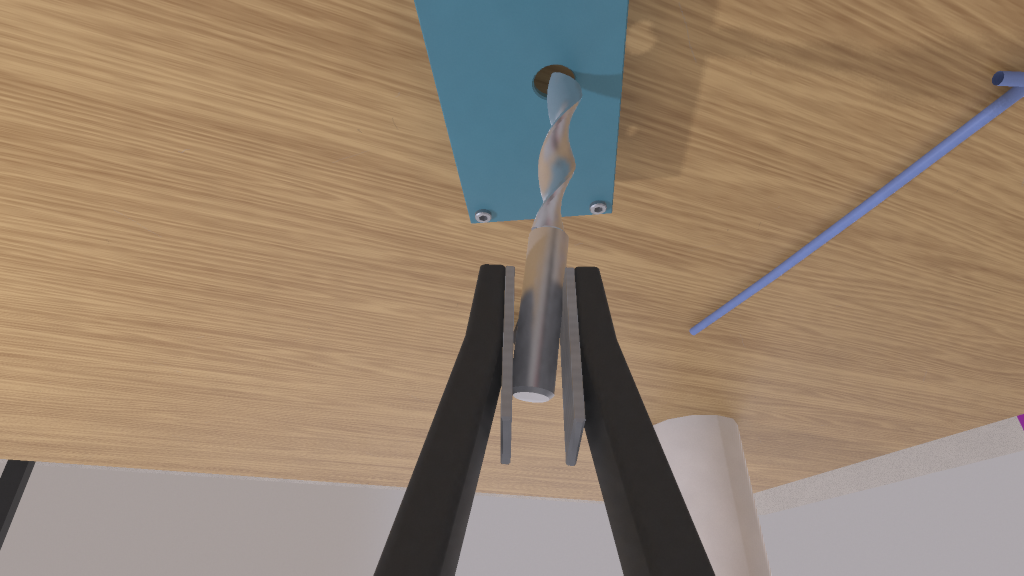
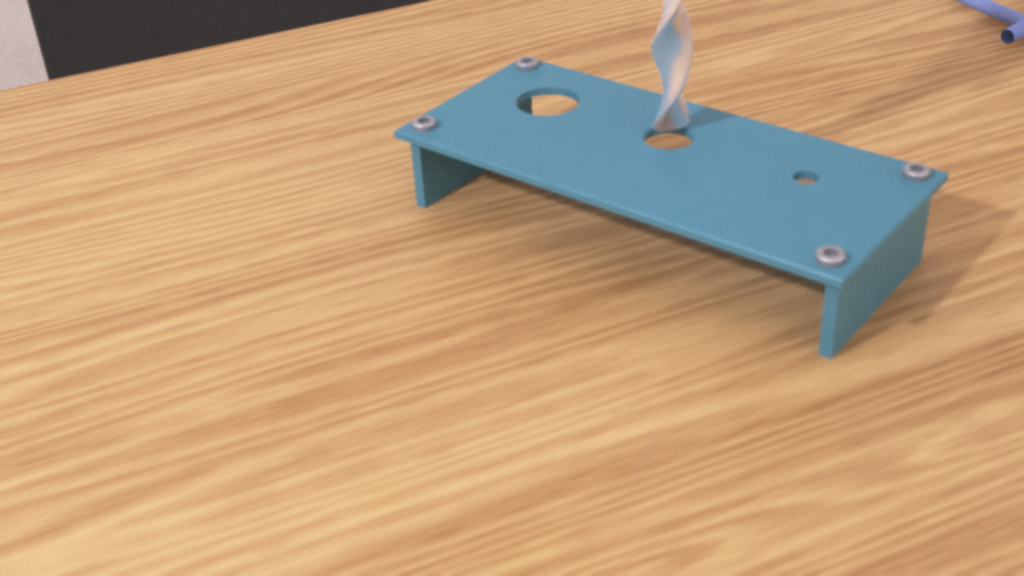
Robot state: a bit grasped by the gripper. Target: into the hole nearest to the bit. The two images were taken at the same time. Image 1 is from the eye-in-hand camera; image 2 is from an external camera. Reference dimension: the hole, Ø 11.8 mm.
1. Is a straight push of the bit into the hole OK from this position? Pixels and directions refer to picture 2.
No. Tilt the bit's tail end 10° to the far side, pivoting on its leading end. Shift the bit 3.6 mm to the near side. Then slide it straight in.

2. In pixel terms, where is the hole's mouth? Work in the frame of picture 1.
(554, 83)

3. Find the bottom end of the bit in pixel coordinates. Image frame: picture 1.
(566, 81)

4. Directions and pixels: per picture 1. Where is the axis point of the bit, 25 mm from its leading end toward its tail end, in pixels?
(558, 152)

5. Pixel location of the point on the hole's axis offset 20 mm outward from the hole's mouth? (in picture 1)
(558, 133)

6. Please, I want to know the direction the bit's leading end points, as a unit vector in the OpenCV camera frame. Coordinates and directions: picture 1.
[0.12, -0.90, 0.43]

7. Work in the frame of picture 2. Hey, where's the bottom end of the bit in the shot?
(671, 124)

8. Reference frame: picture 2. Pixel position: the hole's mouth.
(668, 136)

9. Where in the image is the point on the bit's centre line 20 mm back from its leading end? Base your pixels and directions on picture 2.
(672, 55)

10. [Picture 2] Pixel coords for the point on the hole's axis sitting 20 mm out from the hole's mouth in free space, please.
(670, 60)

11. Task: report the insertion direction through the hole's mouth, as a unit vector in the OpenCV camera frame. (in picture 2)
[0.05, 0.83, 0.56]

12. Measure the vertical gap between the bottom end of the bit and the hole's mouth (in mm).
1.6

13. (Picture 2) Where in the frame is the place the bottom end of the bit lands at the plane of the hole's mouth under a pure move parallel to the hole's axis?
(671, 130)

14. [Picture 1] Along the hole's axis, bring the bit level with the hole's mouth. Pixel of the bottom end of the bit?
(565, 78)

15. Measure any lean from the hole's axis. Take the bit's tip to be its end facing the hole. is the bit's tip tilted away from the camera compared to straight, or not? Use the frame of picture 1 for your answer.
no

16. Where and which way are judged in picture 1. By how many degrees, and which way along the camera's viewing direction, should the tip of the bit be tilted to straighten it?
4° away from the camera
